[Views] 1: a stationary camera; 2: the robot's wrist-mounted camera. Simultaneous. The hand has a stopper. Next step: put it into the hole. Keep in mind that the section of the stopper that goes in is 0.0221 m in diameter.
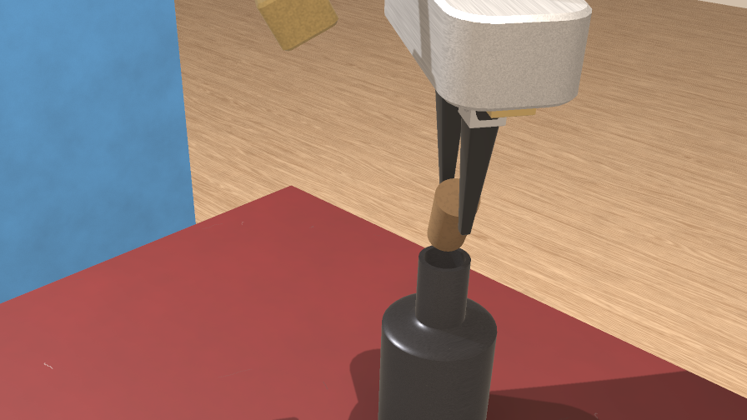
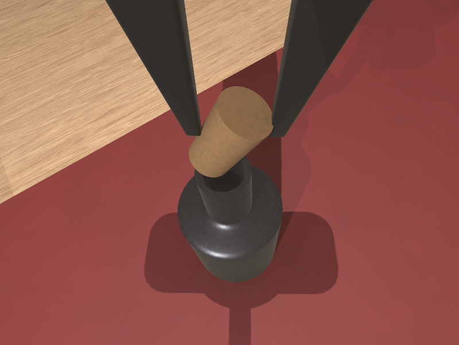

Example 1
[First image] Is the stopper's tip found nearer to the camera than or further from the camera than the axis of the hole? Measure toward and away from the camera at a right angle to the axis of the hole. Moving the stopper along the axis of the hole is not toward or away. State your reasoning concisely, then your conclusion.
The first image: bottom at (446,234), hole at (444,257)
The second image: bottom at (210,156), hole at (222,171)
Let g be the gap along the axis, d the offset away from the first image's camera, and s the offset to the right in the first image
s ≈ -0.3 mm
In the first image it looks 12.5 mm out along the axis: 0.86 g + 0.52 d = 12.5
In the second image it looks -4.6 mm across the axis (right is positive): -0.87 d + 0.5 s = -4.6
Solving: g = 11.4 mm, d = 5.1 mm
So: further
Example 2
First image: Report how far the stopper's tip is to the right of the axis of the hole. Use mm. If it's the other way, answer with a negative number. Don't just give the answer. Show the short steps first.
Bottom at (446,234), hole at (444,257)
Gap along the axis ≈ 11.4 mm
Pushed straight in, it lands at (444,252)
Its miss has a component of 0.6 px to the left
Scale that way ≈ 1.82 px/mm
Offset = 0.6 / 1.82 = 0.3 mm
So: -0.3
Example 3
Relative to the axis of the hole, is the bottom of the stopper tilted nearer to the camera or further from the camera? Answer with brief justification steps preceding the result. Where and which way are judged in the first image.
If it were straight, the stopper would be seen about 61° from end-on
It's seen about 33° from end-on
Its top leans 61 - 33 = 28° nearer to the camera, so its bottom points further from the camera
So: further
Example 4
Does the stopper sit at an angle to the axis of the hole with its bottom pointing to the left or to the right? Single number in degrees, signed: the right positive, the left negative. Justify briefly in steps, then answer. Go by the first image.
Bottom at (446,234)
30 mm back along its center line: (455,204)
If it were straight, that would be at (450,185)
The difference has a component of 6.9 px to the right
At about 1.93 px/mm, that's 6.9 / 1.93 = 3.6 mm
Its top leans asin(3.6 / 30) = 7° that way, so its bottom points to the left
So: -7
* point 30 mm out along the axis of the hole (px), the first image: (448,209)
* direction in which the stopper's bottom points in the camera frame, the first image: [-0.08, 0.54, 0.83]
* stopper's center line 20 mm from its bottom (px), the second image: (227,135)
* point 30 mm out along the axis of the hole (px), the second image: (216,135)
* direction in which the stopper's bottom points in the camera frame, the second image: [-0.42, 0.39, 0.82]
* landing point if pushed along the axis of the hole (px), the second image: (213,169)
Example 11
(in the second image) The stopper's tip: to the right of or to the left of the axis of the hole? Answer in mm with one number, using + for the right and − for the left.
-4.5
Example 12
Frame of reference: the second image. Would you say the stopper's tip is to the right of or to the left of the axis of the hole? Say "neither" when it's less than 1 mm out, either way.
left
